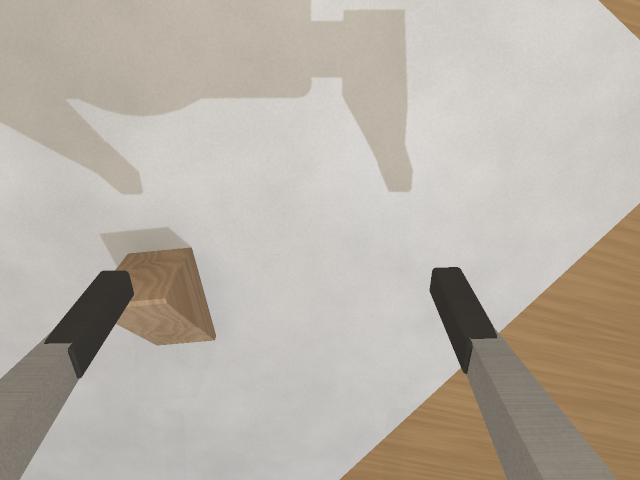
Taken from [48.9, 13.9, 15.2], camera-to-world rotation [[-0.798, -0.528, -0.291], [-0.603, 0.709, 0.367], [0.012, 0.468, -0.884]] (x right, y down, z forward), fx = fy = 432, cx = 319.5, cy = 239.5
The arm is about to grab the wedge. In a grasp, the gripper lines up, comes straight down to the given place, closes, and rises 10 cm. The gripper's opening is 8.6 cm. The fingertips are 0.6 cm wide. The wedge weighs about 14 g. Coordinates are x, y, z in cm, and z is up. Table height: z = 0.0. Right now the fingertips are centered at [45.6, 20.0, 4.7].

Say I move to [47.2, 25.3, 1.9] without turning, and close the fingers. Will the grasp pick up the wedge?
Yes

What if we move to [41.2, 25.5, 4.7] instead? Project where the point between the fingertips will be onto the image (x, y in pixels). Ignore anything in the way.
[295, 442]
